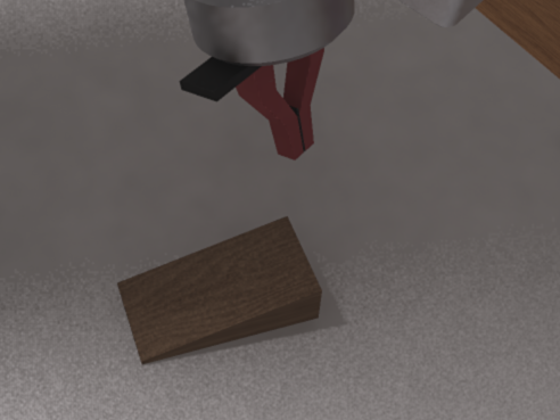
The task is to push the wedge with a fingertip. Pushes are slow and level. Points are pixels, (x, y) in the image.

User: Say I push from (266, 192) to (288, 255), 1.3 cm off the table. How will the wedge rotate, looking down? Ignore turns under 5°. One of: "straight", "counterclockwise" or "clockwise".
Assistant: clockwise
